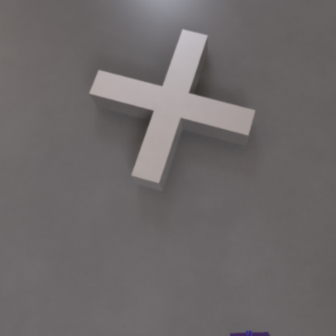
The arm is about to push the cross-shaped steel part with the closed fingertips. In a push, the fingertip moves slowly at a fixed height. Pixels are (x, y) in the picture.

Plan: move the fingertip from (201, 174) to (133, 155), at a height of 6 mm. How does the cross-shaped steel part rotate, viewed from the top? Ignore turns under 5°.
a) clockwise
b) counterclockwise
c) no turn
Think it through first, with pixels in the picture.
In the picture, it goes mostly left.
The center of mass is at (172, 108).
The push's line passes below the center of mass.
Pushing left, below the center of mass, turns it clockwise.
Answer: a
